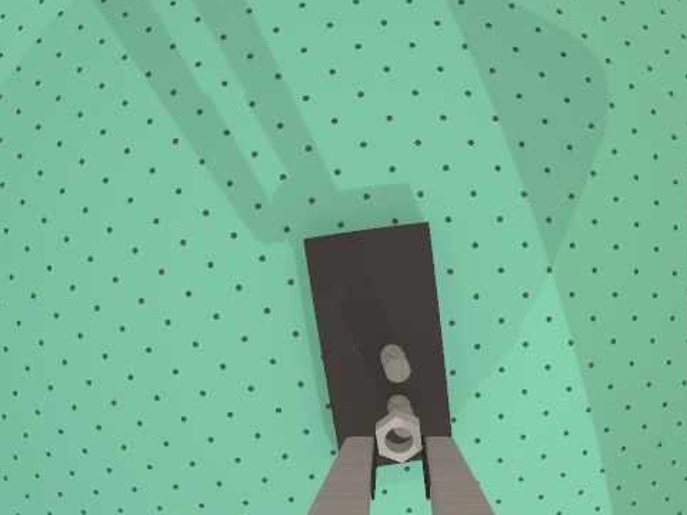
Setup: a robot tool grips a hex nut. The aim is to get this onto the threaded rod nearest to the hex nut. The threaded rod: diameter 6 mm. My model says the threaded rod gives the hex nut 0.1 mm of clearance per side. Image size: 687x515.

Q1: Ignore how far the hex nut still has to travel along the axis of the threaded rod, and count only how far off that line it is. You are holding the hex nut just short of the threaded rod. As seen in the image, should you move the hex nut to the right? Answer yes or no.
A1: Yes

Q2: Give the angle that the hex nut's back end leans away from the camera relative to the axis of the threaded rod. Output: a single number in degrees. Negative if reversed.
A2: 0

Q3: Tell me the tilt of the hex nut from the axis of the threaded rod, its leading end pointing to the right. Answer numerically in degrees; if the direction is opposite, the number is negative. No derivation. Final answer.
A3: 5

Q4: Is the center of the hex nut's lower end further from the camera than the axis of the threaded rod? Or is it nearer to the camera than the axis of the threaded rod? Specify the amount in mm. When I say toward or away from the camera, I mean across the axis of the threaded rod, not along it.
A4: Nearer, 1.1 mm

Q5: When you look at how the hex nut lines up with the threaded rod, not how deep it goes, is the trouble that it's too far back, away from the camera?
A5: No
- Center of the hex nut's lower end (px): [398, 431]
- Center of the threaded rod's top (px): [405, 426]
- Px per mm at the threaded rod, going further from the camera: 3.9
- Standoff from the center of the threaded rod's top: 4.7 mm
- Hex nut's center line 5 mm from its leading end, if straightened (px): [401, 439]
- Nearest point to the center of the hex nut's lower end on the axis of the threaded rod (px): [407, 433]
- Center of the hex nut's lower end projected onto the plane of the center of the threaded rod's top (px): [396, 424]
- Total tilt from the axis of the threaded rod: 5 degrees
